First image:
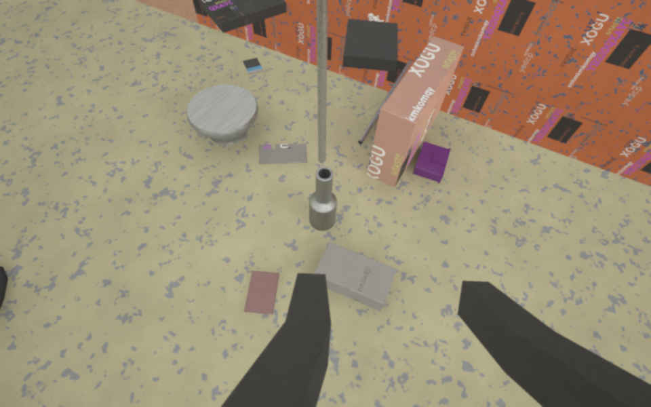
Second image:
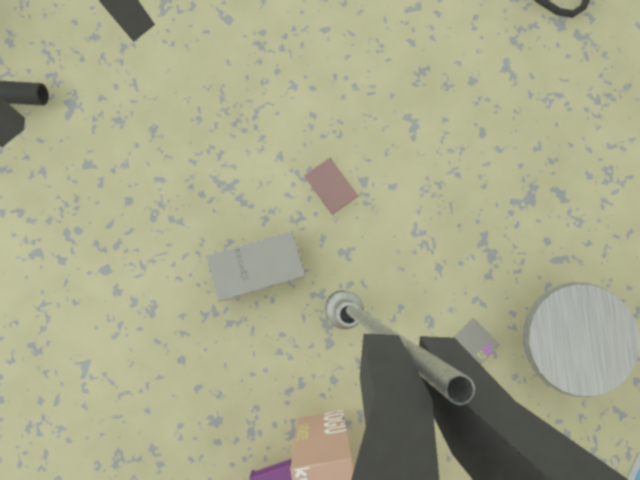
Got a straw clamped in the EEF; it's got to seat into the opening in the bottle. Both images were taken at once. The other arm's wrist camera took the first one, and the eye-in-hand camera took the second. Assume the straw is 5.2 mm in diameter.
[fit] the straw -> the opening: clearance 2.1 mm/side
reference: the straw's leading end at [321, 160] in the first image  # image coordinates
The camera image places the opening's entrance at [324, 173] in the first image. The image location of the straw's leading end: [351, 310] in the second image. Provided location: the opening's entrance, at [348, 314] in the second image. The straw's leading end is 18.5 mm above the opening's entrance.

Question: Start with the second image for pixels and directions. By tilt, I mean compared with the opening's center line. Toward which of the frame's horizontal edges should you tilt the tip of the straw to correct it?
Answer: Toward the bottom edge
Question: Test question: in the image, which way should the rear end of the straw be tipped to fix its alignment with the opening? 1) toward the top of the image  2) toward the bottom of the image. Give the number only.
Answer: 1
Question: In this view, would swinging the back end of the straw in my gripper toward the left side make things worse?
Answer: No
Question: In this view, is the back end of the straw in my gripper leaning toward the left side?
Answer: No
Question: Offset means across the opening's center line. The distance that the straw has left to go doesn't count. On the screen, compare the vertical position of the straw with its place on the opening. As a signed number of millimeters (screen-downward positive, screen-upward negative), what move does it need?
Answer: +3.4 mm
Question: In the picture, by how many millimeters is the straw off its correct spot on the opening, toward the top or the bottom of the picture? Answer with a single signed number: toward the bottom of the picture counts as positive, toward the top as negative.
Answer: -3.4 mm
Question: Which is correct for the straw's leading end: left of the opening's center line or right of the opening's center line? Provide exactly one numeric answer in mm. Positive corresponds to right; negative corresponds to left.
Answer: 0.3
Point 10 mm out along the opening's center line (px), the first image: [325, 165]
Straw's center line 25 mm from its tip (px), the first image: [321, 133]
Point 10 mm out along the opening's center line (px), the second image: [350, 316]
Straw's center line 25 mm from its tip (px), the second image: [359, 315]
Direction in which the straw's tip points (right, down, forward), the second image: [-0.06, 0.05, 1.00]
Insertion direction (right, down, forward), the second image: [0.00, 0.09, 1.00]
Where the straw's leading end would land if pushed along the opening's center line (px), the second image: [349, 308]
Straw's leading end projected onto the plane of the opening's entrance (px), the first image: [321, 176]
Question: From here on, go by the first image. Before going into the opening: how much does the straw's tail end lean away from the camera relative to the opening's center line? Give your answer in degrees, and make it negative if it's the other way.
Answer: 3
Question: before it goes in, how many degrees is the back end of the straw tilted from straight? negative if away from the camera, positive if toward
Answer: -3°
